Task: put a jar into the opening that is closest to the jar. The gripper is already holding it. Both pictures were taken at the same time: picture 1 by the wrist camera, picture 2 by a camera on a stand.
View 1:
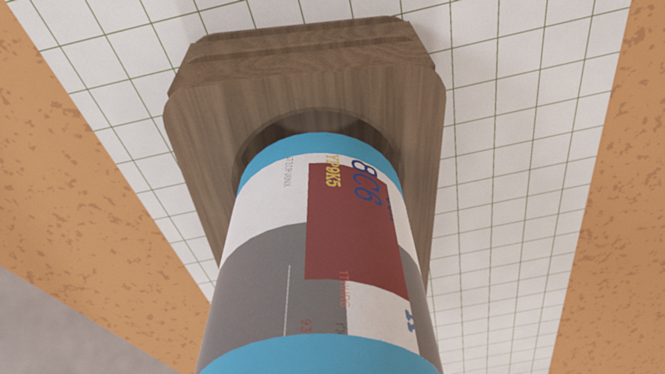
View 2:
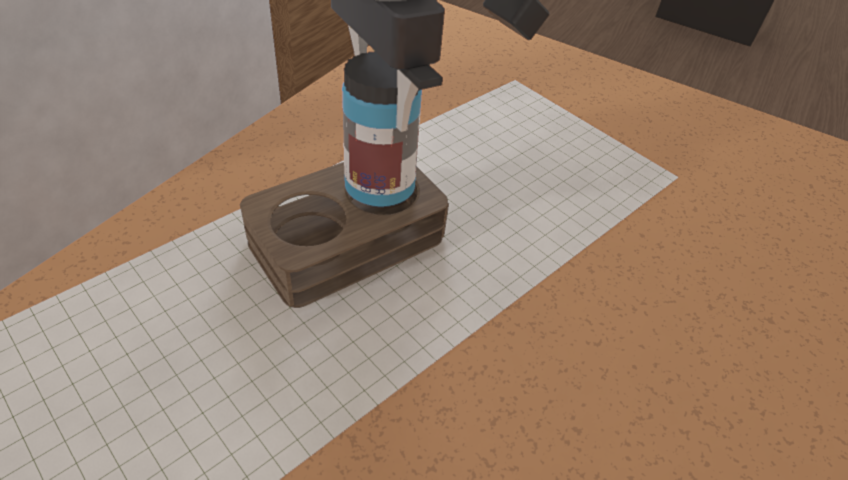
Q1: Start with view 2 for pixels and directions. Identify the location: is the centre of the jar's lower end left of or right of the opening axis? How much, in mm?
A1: left, 2.1 mm

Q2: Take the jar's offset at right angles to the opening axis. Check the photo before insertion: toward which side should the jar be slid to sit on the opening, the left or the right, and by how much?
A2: The right, 2.1 mm

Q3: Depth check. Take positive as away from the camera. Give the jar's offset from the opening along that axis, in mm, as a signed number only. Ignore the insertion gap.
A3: -1.2

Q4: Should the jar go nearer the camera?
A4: No

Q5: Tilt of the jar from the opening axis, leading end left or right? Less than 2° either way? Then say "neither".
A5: neither

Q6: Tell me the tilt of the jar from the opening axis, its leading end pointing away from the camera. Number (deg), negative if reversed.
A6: -2.8

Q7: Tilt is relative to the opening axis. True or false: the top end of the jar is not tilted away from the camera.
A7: False

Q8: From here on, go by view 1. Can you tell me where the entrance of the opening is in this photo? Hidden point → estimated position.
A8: (319, 183)

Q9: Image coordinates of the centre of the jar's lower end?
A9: (320, 198)

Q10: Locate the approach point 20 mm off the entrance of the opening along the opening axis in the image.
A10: (322, 224)

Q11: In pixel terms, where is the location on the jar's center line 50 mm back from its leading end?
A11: (319, 328)

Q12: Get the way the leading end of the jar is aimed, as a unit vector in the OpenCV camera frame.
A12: [-0.02, -0.62, 0.78]

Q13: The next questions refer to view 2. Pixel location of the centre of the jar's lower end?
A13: (379, 185)

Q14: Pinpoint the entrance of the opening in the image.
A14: (382, 189)

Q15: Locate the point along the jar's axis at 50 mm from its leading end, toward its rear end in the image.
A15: (381, 130)

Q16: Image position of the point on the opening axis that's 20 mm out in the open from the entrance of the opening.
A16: (383, 169)

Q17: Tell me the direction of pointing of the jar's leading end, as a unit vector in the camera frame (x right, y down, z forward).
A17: [-0.07, 0.72, 0.69]

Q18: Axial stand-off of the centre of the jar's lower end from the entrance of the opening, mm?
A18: 4.9 mm

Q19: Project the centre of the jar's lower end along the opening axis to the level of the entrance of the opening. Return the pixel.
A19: (379, 190)

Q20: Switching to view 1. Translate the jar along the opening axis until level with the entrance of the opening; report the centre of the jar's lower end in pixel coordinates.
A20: (319, 188)
